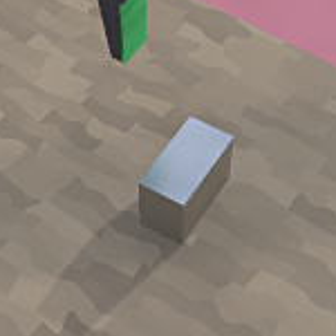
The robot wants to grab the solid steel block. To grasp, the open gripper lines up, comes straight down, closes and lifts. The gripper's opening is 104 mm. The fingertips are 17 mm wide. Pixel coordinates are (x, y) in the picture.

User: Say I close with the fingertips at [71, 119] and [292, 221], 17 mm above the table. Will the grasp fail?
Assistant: No
